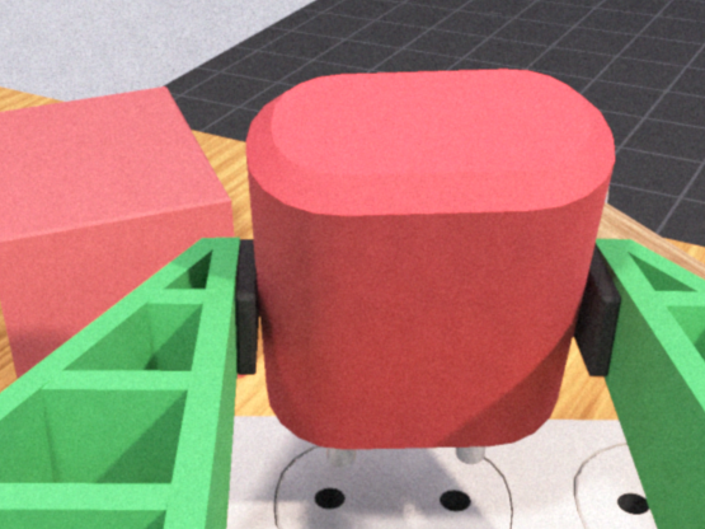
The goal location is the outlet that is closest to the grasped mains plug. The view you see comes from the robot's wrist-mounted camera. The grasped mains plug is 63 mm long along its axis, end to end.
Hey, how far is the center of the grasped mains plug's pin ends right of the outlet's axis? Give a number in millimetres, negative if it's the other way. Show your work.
Tip at (405, 455), outlet at (392, 499)
Gap along the axis ≈ 8.3 mm
Pushed straight in, it lands at (404, 497)
Its miss has a component of 12.7 px right
Scale that way ≈ 6.6 px/mm
Offset = 12.7 / 6.6 = 1.9 mm
=> 1.9
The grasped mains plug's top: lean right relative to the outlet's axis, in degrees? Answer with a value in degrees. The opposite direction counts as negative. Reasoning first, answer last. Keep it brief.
Tip at (405, 455)
50 mm back along its center line: (422, 211)
If it were straight, that would be at (409, 147)
The difference has a component of 12.7 px right
At about 8.4 px/mm, that's 12.7 / 8.4 = 1.5 mm
Its top leans asin(1.5 / 50) = 2° that way, so its tip points left
=> 2
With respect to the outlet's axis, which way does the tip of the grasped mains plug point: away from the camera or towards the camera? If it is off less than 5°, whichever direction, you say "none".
Away
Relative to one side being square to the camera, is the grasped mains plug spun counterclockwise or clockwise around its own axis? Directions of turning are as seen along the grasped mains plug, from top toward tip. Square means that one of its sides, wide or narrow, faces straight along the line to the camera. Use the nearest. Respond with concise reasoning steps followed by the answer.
Across its tip, its midline runs from (327, 456) to (483, 453)
Square to the camera, that would run from (327, 448) to (484, 462)
So it's rolled about 7° counterclockwise
=> Counterclockwise
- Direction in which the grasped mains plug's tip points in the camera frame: [0.04, 0.68, 0.74]
